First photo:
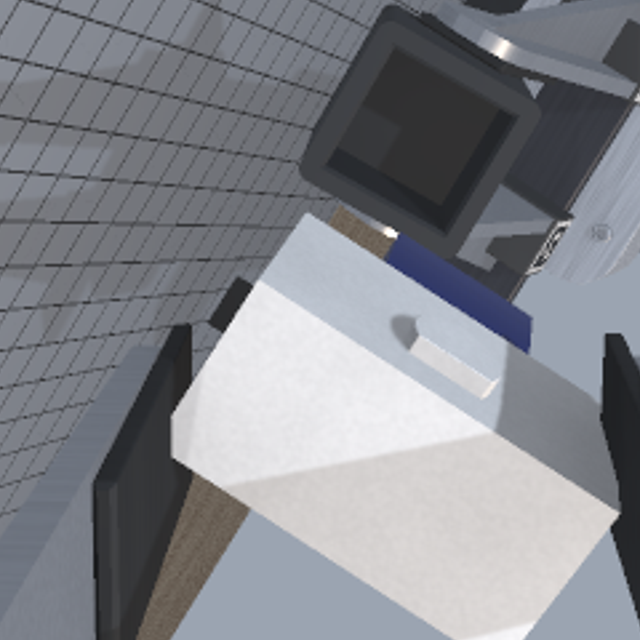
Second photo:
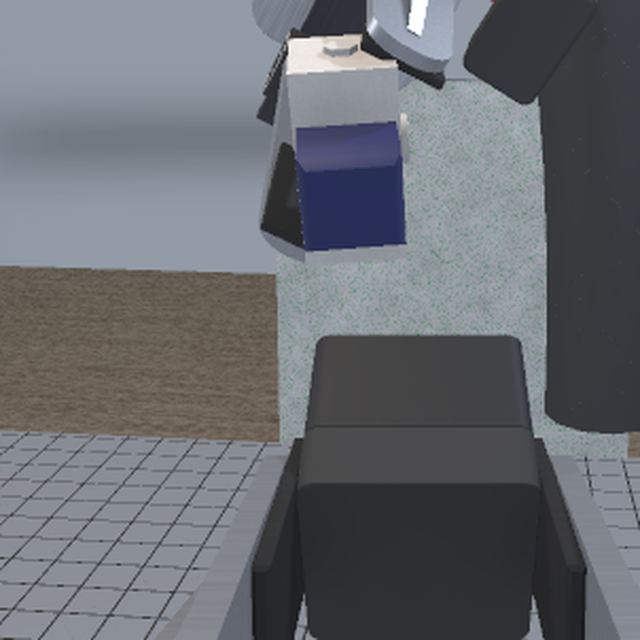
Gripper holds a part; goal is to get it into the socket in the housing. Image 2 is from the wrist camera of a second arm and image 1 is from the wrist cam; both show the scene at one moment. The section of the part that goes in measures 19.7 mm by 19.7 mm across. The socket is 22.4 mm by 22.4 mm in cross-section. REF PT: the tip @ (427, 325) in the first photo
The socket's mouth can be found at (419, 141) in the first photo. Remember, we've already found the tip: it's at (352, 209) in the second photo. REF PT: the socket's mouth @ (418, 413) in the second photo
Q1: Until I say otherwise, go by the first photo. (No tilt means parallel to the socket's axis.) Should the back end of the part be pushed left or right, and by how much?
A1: Right, 7°
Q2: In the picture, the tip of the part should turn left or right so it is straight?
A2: left
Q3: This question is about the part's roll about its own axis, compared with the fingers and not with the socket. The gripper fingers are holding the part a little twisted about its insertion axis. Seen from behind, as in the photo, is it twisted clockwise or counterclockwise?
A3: Clockwise
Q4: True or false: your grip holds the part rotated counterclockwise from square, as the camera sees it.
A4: False
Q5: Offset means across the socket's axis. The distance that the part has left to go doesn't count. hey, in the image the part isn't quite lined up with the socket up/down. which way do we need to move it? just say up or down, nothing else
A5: up
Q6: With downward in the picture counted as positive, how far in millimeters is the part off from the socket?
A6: +15 mm
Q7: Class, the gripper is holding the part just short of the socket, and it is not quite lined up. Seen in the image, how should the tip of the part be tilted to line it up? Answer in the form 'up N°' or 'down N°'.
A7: down 2°
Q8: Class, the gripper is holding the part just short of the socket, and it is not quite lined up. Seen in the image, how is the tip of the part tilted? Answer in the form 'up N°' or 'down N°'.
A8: up 2°
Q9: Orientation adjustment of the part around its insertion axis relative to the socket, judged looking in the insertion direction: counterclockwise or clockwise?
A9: counterclockwise
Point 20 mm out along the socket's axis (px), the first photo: (420, 169)
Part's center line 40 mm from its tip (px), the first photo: (383, 471)
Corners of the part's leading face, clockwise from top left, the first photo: (408, 241), (515, 310), (446, 407), (342, 339)
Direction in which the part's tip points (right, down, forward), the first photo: [0.14, -0.20, 0.97]
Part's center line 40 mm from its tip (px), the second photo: (346, 130)
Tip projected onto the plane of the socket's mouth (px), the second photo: (335, 373)
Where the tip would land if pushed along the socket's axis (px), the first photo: (423, 228)
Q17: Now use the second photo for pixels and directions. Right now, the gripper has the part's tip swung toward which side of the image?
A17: Right
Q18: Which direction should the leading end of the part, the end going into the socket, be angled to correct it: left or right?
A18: left
